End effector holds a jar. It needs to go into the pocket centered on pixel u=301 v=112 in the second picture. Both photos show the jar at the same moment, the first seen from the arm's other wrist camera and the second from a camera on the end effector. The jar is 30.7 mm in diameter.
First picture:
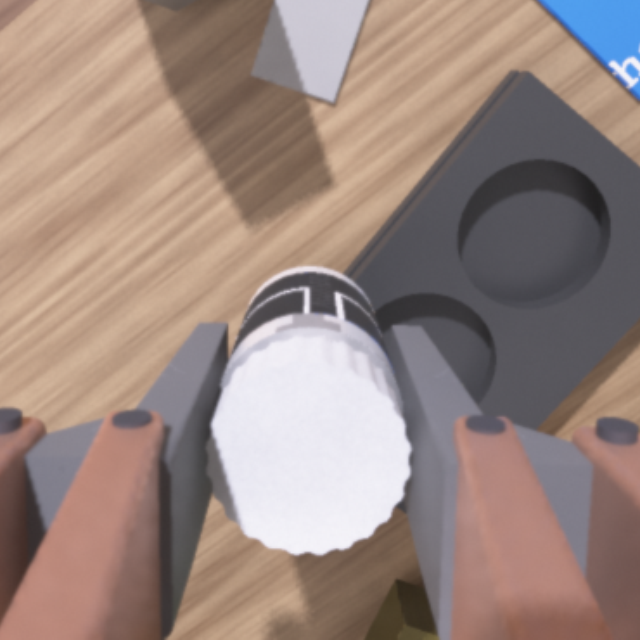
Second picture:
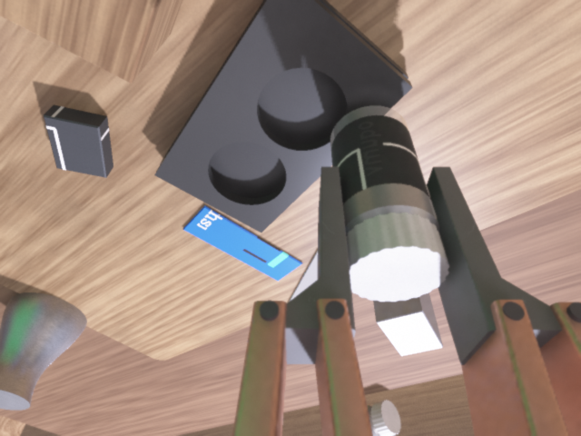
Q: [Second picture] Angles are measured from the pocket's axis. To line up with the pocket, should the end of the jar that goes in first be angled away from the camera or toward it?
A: away
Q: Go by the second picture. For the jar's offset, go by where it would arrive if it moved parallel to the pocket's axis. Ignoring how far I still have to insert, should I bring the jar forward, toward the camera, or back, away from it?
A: I should bring it forward.
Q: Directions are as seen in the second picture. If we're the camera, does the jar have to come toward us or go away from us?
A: toward us
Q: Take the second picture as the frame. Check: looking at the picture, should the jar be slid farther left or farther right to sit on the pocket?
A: Farther left
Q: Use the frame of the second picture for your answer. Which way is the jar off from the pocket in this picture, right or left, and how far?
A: Right, 25.3 mm
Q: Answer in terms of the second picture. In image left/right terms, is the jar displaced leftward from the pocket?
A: No
